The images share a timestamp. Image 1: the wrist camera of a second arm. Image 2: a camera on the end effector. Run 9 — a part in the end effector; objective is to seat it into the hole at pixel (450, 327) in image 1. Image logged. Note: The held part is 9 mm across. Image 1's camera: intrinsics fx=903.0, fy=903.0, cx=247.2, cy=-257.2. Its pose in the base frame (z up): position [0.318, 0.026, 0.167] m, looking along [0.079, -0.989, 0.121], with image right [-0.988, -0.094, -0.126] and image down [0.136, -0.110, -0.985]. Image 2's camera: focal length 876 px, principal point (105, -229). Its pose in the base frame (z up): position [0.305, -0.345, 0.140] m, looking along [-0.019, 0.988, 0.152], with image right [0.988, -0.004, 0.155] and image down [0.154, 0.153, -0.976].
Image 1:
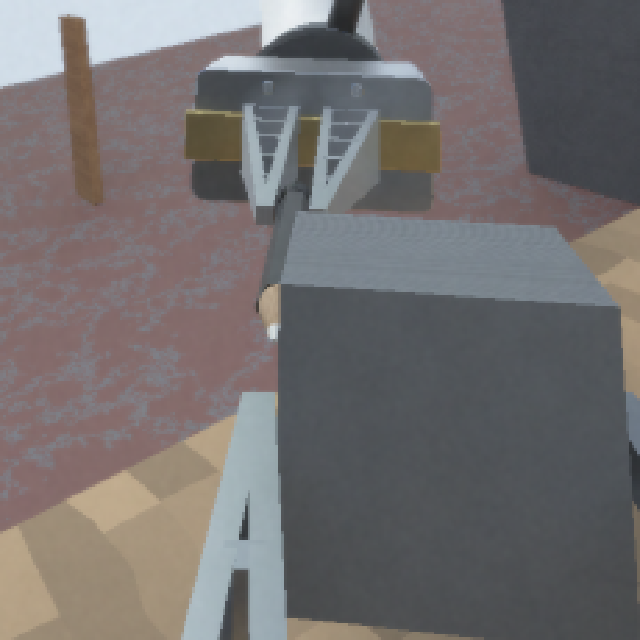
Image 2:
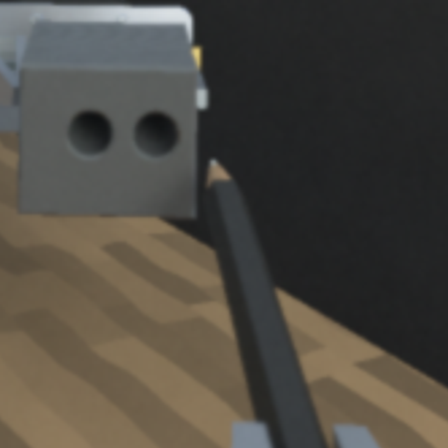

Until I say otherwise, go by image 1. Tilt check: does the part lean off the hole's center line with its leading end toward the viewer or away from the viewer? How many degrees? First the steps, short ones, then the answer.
Leading end at (274, 341)
50 mm back along its center line: (287, 257)
If it were straight, that would be at (293, 253)
The difference has a component of 4.9 px away from the viewer
At about 5.1 px/mm, that's 4.9 / 5.1 = 1.0 mm
Its back end leans asin(1.0 / 50) = 1° that way, so its leading end points toward the viewer
Final answer: 1 degree toward
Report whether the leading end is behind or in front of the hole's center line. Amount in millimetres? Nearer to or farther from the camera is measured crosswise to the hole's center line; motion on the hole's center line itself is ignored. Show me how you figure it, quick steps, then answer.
Image 1: leading end at (274, 341), hole at (450, 327)
Image 2: leading end at (212, 161), hole at (89, 134)
Let g be the gap along the axis, d the offset away from image 1's camera, and s the offset to the right in image 1
s ≈ -28.5 mm
In image 1 it looks 4.0 mm out along the axis: 0.32 g - 0.92 d - 0.24 s = 4.0
In image 2 it looks 3.2 mm out along the axis: 0.37 g + 0.93 d + 0.05 s = 3.2
Solving: g = 2.5 mm, d = 4.0 mm
Final answer: 4.0 mm behind
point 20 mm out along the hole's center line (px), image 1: (439, 286)
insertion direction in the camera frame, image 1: [-0.11, -0.25, -0.96]
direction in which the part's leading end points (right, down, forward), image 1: [-0.08, -0.27, -0.96]
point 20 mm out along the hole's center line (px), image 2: (86, 173)
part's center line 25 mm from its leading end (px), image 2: (229, 218)
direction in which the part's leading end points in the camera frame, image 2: [-0.01, -0.01, 1.00]
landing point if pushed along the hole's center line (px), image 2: (211, 157)
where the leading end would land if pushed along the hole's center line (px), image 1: (272, 347)
